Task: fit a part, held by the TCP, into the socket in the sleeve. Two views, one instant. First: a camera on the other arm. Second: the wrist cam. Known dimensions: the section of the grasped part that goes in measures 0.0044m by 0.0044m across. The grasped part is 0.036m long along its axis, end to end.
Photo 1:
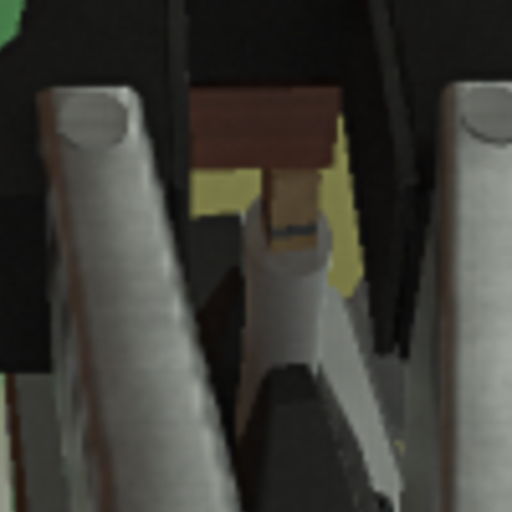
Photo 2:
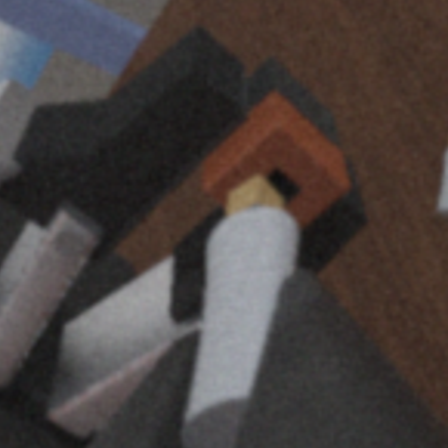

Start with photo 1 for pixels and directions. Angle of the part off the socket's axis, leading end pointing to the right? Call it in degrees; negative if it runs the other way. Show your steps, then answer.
Leading end at (292, 159)
20 mm back along its center line: (282, 316)
If it were straight, that would be at (281, 301)
The difference has a component of 2.2 px to the right
At about 10.44 px/mm, that's 2.2 / 10.44 = 0.2 mm
Its rear end leans asin(0.2 / 20) = 1° that way, so its leading end points to the left
Answer: -1

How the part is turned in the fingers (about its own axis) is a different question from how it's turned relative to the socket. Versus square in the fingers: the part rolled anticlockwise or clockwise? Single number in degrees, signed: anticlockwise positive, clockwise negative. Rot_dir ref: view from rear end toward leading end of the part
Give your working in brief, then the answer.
Across its leading end, its midline runs from (268, 162) to (315, 156)
Square in the fingers, that would run from (268, 162) to (315, 156)
So it's rolled about 0°
Answer: 0

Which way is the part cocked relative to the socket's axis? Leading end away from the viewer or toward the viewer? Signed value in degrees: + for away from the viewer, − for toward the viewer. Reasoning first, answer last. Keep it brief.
Leading end at (292, 159)
20 mm back along its center line: (282, 316)
If it were straight, that would be at (281, 301)
The difference has a component of 16.2 px toward the viewer
At about 9.05 px/mm, that's 16.2 / 9.05 = 1.8 mm
Its rear end leans asin(1.8 / 20) = 5° that way, so its leading end points away from the viewer
Answer: 5

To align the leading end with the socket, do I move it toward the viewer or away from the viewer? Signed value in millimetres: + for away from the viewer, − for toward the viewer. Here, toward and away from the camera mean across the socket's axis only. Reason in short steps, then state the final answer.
Photo 1: leading end at (292, 159), socket at (250, 112)
Photo 2: leading end at (256, 195), socket at (276, 190)
Let g be the gap along the axis, d the offset away from photo 1's camera, and s the offset to the right in photo 1
s ≈ 4.0 mm
In photo 1 it looks 3.8 mm out along the axis: 0.67 g - 0.74 d + 0.01 s = 3.8
In photo 2 it looks -2.4 mm across the axis (right is positive): 0.67 d - 0.74 s = -2.4
Solving: g = 6.5 mm, d = 0.8 mm
Answer: -0.8
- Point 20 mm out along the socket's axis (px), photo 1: (242, 261)
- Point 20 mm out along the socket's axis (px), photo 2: (283, 285)
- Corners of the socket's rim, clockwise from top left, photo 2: (248, 190), (276, 166), (303, 190), (276, 213)
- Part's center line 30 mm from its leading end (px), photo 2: (242, 385)
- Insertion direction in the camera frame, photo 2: [-0.06, -0.61, 0.79]
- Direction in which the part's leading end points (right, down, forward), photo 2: [0.00, -0.66, 0.75]
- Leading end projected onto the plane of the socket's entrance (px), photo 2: (255, 168)
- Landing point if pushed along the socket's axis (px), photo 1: (295, 108)
